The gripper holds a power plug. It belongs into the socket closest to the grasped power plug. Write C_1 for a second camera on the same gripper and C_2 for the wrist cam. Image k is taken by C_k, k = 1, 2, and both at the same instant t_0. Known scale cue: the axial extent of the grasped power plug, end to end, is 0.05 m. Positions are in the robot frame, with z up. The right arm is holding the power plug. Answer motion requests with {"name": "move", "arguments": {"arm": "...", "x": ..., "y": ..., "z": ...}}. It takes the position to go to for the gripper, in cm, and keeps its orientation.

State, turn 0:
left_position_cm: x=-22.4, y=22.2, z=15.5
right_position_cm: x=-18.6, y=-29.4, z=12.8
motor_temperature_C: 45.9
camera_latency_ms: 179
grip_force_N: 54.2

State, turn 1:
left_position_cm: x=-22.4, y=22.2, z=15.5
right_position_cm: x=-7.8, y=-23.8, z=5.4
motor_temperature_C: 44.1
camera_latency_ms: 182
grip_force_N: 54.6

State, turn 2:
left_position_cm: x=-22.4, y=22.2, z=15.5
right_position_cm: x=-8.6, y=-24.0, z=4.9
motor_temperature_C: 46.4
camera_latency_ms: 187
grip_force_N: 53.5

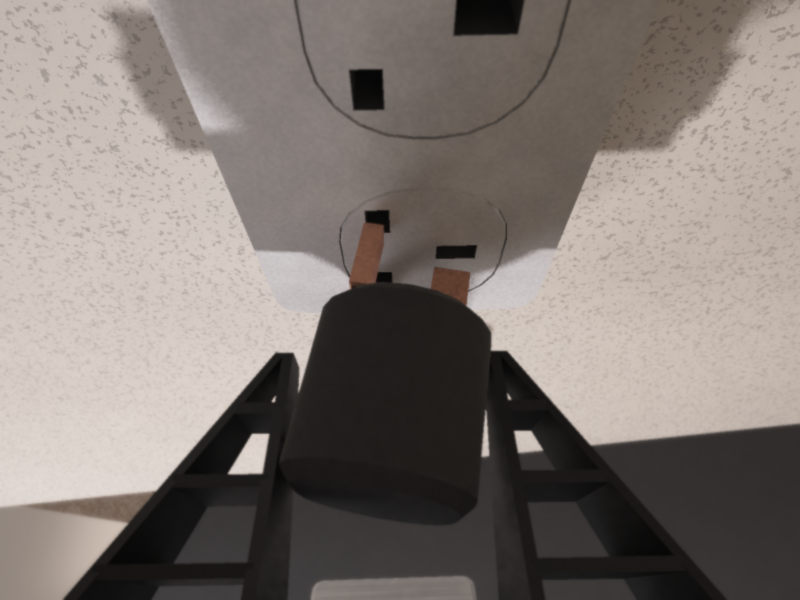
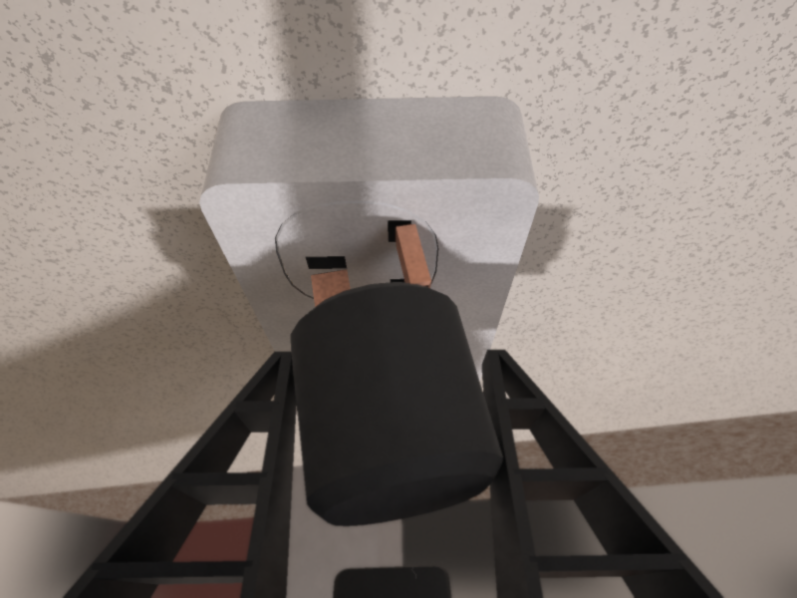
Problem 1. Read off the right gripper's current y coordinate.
-24.0 cm
